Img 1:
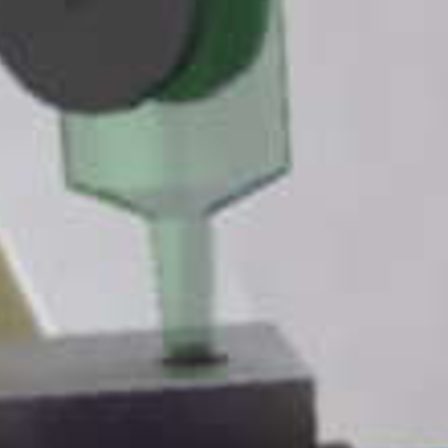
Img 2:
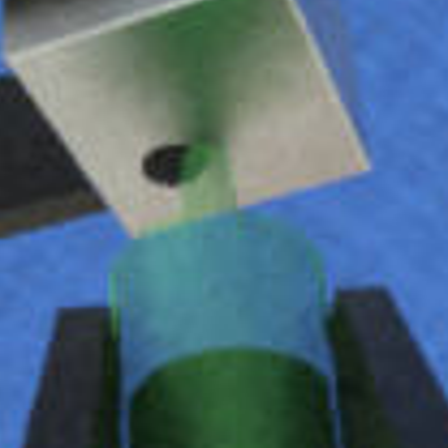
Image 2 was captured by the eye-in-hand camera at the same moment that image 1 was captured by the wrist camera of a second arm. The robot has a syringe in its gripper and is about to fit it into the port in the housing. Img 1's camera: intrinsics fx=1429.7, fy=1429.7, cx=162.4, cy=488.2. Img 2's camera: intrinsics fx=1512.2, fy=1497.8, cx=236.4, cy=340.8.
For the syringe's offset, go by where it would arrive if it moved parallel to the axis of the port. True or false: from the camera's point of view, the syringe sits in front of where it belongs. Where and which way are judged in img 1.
False
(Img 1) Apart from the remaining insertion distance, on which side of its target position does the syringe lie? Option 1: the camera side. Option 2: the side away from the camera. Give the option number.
2
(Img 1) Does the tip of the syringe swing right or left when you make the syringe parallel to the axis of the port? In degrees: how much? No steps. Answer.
Left, 1°
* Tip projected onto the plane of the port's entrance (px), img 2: (205, 155)
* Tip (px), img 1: (189, 347)
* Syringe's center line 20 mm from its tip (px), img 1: (173, 104)
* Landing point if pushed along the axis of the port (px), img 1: (189, 353)
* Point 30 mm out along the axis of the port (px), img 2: (191, 438)
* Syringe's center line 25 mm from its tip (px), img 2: (226, 379)
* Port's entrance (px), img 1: (193, 360)
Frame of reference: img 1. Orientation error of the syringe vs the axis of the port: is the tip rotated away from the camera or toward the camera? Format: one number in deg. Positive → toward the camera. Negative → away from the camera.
1
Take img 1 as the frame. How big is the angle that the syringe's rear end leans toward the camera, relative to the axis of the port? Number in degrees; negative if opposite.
-1
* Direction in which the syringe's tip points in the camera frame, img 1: [0.07, 0.96, 0.26]
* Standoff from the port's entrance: 0.5 mm
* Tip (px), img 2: (205, 158)
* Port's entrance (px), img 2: (173, 165)
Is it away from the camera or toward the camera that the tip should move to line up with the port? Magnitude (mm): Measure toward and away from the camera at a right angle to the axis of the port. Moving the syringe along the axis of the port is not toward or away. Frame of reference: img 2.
Away, 1.2 mm
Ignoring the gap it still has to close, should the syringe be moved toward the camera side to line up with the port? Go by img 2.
No
